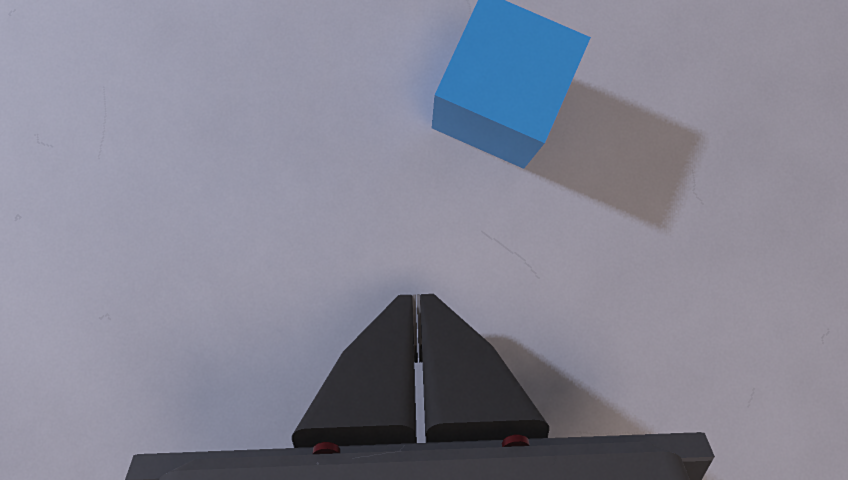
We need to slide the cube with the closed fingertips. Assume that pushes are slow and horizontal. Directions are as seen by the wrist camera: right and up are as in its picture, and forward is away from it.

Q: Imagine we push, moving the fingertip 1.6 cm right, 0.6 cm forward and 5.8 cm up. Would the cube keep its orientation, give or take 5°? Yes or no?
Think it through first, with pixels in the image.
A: The push goes from (416, 303) to (475, 85).
In the image, it goes mostly up.
The center of mass is at (504, 86).
The push's line passes left of the center of mass.
Pushing up, left of the center of mass, turns it clockwise.
Answer: No
